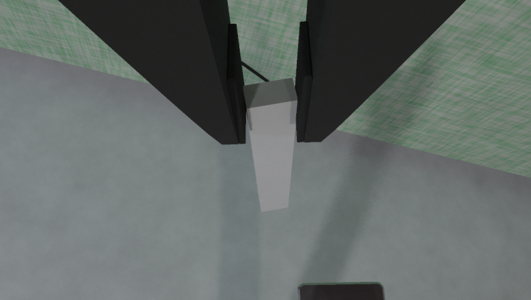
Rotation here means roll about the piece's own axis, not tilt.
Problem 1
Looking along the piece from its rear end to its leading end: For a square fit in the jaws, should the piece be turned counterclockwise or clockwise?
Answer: clockwise
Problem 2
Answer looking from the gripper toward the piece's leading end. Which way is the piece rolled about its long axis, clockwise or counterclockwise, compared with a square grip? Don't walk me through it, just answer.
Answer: counterclockwise
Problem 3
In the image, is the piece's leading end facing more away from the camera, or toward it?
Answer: away
